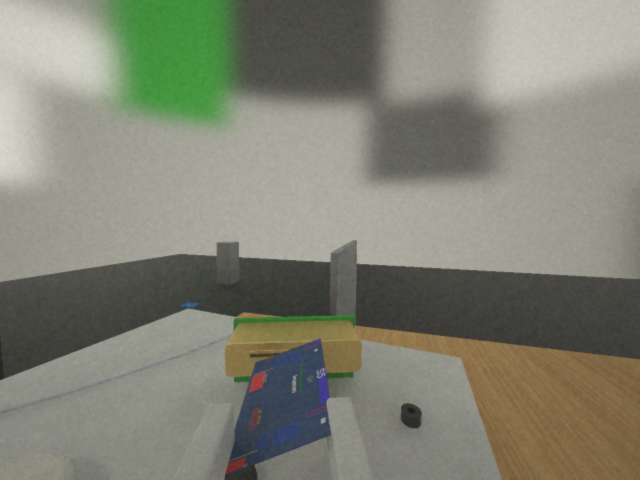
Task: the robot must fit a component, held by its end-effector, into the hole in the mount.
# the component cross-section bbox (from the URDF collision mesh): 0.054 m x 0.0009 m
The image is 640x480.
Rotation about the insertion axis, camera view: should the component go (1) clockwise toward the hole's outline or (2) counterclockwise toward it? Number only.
1
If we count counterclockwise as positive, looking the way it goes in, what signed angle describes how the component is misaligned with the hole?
20°
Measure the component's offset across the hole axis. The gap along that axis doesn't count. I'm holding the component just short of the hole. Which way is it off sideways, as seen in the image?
Right.
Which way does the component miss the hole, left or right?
right
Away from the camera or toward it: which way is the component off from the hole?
toward
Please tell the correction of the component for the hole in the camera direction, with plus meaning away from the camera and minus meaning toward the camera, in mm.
+7.0 mm
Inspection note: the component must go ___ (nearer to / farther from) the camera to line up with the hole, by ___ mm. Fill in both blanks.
Farther from, 7.0 mm
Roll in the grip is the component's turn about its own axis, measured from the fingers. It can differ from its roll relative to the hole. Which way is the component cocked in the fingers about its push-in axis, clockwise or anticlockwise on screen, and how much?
anticlockwise, 20°
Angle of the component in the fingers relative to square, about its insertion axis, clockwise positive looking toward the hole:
-20°
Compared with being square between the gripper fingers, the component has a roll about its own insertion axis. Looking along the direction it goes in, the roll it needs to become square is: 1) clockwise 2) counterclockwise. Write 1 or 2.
1
